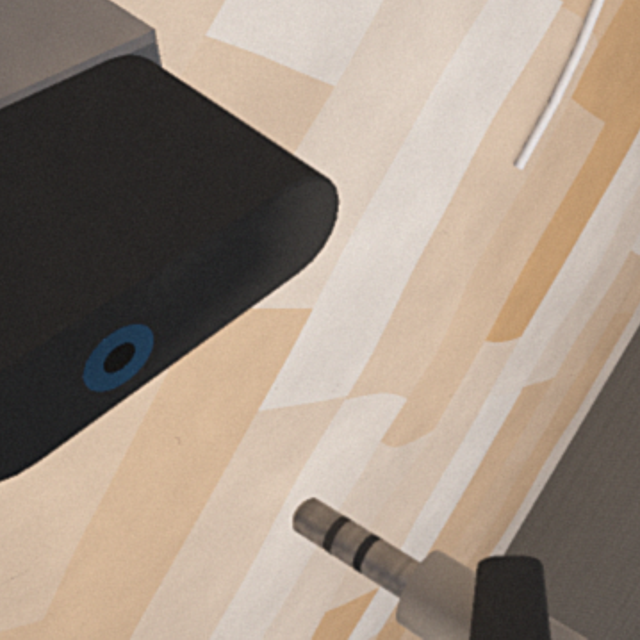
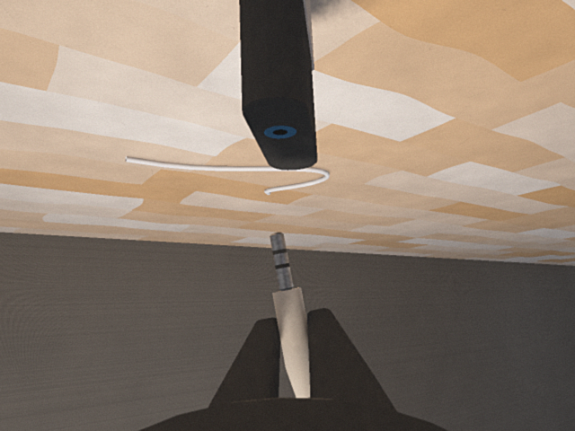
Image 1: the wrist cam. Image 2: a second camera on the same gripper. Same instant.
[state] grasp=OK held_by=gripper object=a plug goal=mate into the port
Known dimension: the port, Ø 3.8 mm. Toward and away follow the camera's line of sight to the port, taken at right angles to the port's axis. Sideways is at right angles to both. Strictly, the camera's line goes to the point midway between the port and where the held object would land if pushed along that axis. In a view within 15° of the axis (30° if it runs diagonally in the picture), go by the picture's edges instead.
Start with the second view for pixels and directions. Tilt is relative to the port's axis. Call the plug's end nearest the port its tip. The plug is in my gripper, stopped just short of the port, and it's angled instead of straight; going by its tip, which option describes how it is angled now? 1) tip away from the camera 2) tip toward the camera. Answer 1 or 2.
2
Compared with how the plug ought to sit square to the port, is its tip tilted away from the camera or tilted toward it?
Toward it
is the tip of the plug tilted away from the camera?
no
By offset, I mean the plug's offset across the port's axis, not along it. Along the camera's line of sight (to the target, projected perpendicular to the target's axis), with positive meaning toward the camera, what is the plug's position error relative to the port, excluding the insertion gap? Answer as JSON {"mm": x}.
{"mm": -1}
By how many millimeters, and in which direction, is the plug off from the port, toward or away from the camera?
1 mm away from the camera
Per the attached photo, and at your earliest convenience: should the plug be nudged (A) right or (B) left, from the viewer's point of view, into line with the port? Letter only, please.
A
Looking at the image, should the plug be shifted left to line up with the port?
No
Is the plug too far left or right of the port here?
left
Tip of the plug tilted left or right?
Left
